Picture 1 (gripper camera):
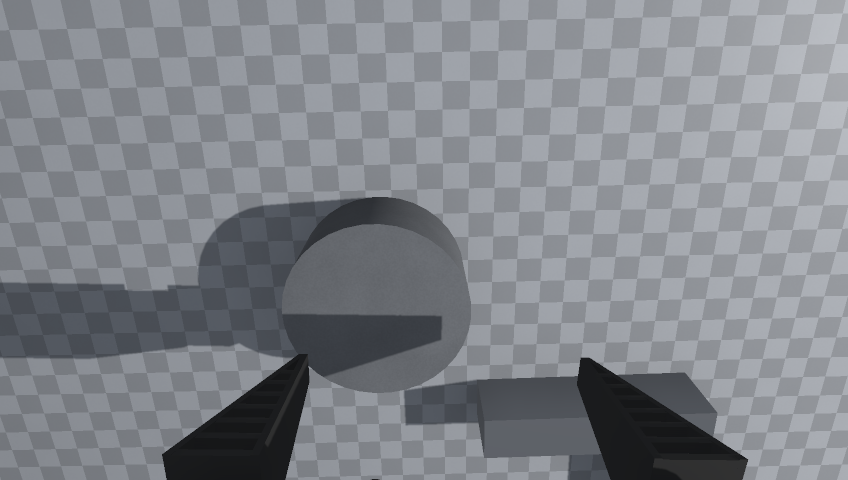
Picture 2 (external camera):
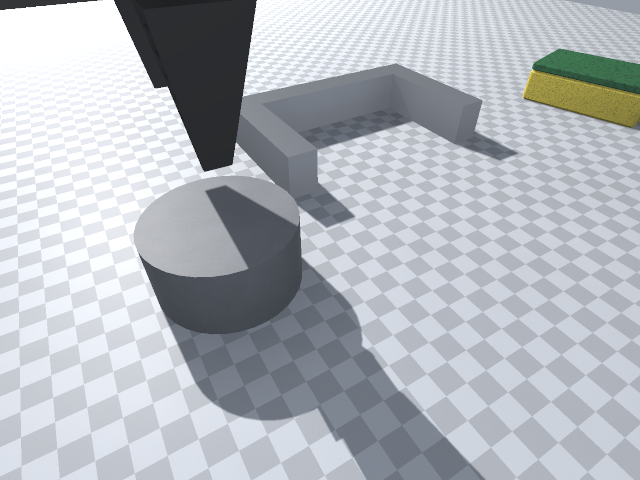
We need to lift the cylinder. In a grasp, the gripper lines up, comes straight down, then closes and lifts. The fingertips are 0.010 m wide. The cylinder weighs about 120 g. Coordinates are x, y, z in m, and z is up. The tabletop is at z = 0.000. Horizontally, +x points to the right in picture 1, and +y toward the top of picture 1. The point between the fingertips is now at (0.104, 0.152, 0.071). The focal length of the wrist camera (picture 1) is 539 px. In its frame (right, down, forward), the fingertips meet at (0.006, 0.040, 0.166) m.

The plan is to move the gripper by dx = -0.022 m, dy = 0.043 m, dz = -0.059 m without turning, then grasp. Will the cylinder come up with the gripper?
No

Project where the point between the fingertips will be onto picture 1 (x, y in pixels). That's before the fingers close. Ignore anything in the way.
(379, 185)

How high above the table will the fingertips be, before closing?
0.012 m
